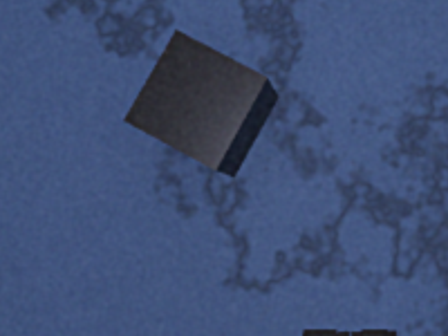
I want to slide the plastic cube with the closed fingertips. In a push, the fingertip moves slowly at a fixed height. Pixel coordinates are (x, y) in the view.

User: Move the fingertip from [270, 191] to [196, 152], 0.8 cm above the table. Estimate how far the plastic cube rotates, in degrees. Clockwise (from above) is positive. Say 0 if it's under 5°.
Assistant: 41
